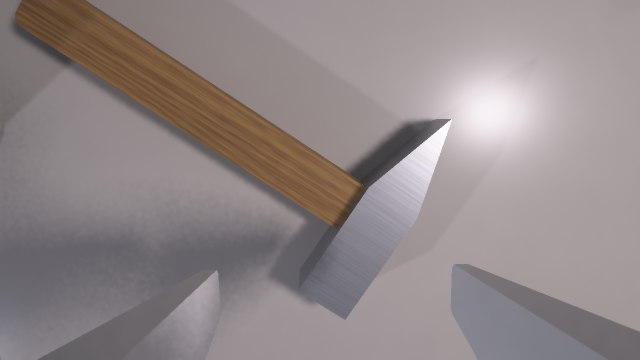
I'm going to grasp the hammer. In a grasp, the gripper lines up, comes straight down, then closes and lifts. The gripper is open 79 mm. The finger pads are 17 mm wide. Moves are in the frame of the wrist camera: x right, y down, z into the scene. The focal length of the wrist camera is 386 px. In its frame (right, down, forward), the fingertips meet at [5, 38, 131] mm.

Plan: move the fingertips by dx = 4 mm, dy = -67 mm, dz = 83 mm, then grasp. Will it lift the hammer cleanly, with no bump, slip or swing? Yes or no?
No

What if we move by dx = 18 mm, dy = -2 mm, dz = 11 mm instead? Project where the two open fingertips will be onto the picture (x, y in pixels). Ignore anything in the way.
[276, 278] and [489, 272]

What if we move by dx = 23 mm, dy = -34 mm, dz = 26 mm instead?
[292, 189] and [485, 185]
